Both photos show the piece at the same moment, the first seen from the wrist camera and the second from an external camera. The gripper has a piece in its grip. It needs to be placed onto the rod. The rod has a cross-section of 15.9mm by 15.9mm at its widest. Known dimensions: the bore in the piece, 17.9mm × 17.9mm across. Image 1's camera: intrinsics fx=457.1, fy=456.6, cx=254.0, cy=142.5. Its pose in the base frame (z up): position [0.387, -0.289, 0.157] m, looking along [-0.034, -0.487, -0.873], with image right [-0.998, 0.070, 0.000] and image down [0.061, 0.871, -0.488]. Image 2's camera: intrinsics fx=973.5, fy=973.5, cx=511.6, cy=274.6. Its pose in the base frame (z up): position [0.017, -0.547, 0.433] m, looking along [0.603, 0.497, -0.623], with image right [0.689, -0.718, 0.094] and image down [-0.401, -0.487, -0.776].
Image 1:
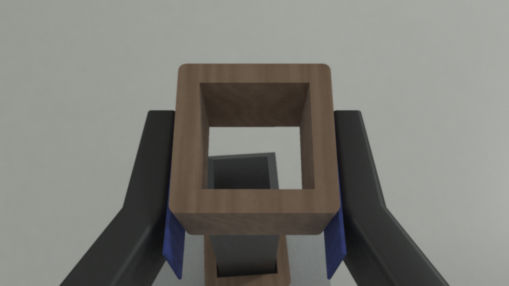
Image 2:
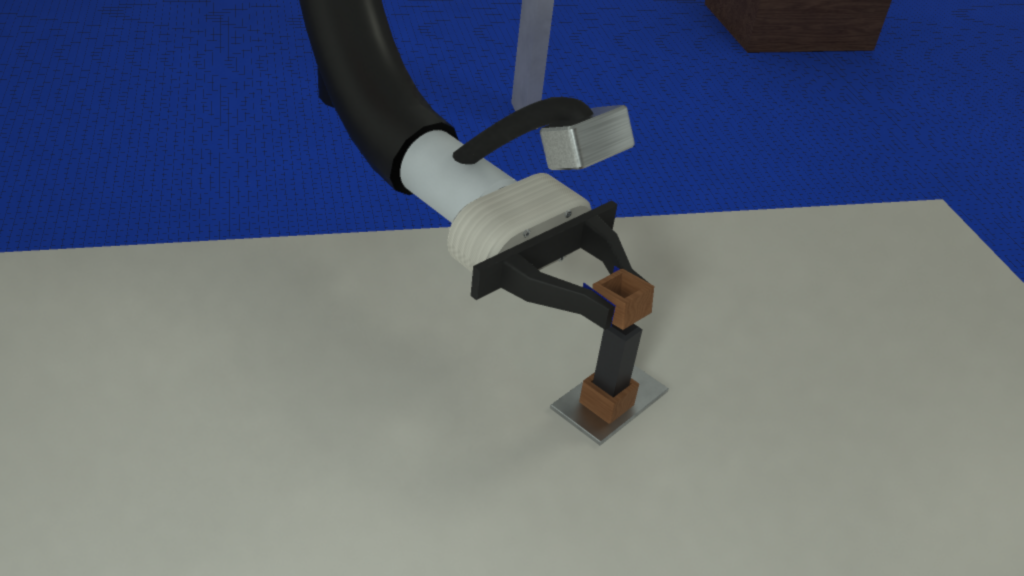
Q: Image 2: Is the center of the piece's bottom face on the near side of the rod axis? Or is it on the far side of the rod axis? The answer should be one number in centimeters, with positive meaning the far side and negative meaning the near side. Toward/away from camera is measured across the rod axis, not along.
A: -0.11

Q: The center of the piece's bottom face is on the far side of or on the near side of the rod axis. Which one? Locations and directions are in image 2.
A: Near side
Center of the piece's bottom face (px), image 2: [621, 311]

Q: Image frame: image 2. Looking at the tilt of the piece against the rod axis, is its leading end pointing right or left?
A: Right

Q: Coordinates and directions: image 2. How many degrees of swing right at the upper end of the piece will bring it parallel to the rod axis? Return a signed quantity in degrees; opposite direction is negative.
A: +6

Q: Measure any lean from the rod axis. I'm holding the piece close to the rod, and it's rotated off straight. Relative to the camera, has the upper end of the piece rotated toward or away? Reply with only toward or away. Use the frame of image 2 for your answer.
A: away

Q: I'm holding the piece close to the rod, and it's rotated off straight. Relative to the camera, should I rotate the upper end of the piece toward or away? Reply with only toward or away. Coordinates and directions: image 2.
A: toward
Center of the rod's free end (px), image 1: [241, 182]
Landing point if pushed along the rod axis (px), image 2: [618, 325]
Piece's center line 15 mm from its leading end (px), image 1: [254, 140]
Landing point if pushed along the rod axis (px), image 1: [254, 191]
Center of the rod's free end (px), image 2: [624, 325]
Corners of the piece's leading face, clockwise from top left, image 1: [192, 110], [316, 110], [323, 235], [185, 235]
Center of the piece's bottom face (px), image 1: [254, 169]

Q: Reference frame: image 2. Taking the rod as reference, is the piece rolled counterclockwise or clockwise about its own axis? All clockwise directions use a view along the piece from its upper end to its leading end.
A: Clockwise

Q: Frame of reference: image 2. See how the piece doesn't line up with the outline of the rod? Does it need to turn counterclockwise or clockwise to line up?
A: counterclockwise
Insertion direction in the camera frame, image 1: [0.00, 0.49, 0.87]
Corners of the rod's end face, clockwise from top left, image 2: [609, 324], [622, 316], [638, 326], [625, 335]
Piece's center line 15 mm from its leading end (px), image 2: [623, 289]

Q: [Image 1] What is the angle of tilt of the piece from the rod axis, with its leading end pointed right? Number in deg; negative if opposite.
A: 0

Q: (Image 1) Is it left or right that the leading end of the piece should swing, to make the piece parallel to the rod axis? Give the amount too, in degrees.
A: 0°
